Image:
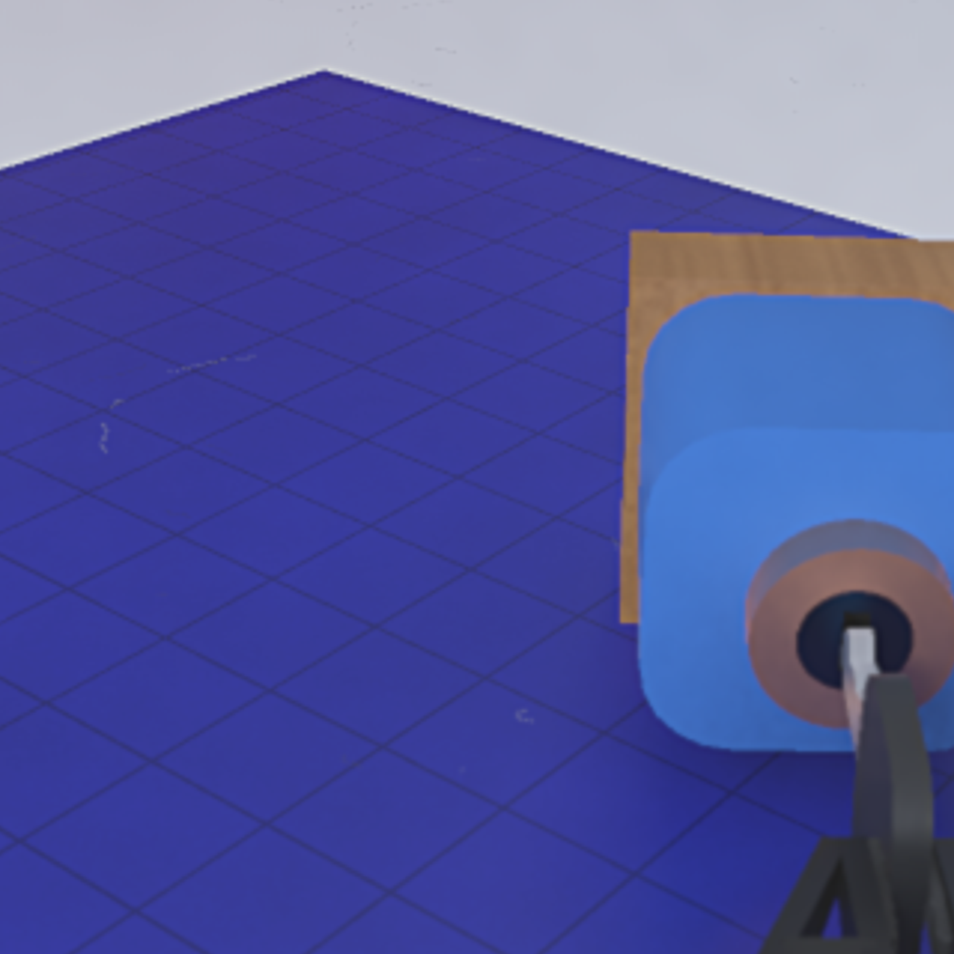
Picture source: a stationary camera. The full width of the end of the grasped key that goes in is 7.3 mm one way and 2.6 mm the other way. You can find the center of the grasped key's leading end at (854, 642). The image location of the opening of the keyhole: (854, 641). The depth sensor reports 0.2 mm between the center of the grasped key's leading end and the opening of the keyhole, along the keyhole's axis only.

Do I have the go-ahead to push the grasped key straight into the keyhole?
Yes. It's lined up and straight, so slide it straight in.
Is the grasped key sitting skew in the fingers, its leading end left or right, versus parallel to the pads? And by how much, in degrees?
0 deg
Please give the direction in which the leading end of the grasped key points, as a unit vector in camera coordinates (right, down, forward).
[-0.03, -0.45, 0.89]
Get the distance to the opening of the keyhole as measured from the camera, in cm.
23.3 cm
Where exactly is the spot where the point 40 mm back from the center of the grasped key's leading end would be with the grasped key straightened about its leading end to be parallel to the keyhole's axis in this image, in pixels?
(897, 873)
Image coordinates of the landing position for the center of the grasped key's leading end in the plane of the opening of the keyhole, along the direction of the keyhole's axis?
(854, 641)
